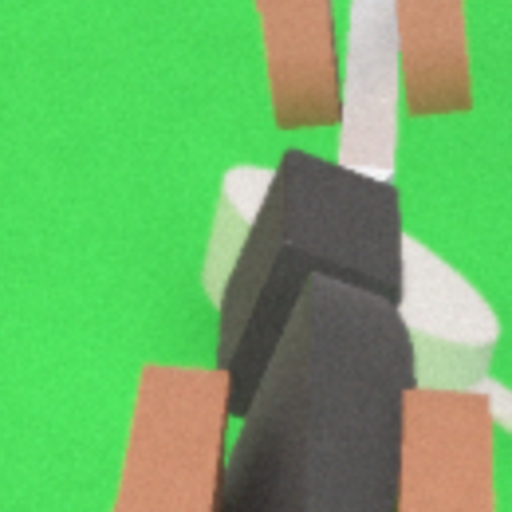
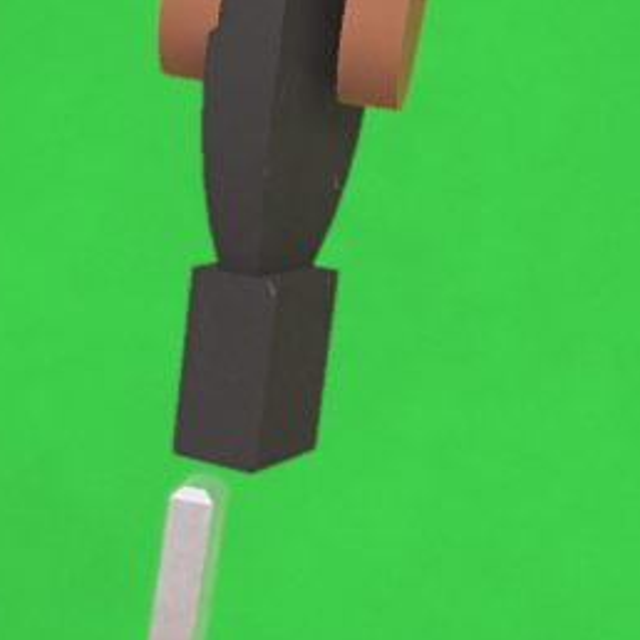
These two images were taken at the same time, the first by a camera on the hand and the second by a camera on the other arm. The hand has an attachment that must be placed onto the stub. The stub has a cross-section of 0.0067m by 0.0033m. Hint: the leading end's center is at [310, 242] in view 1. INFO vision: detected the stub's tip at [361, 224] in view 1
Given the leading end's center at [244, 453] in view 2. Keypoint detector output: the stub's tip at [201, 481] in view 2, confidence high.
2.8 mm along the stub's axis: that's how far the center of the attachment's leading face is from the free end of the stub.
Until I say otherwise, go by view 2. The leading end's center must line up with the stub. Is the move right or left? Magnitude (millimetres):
3 mm left
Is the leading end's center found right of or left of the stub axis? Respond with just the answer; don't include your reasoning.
right
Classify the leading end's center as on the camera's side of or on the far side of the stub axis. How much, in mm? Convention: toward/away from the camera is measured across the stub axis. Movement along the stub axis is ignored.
0 mm
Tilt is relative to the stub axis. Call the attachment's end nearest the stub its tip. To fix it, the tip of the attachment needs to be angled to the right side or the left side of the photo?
It needs to be angled to the left side.
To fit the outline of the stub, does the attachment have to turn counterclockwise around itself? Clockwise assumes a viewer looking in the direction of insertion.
yes
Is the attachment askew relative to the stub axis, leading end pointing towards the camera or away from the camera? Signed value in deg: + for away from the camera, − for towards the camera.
1.8
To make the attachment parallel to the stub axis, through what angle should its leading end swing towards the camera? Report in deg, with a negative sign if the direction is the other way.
1.8
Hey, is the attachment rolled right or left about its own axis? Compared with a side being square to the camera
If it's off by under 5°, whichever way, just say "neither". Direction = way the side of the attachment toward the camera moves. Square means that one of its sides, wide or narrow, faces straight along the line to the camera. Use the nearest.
left
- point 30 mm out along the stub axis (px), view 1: [346, 477]
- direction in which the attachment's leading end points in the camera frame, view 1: [0.03, -0.34, 0.94]
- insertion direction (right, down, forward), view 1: [0.06, -0.37, 0.93]
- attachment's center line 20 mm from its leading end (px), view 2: [275, 194]
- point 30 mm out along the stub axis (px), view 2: [260, 91]
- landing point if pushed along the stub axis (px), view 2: [239, 488]
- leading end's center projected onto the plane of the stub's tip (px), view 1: [312, 221]
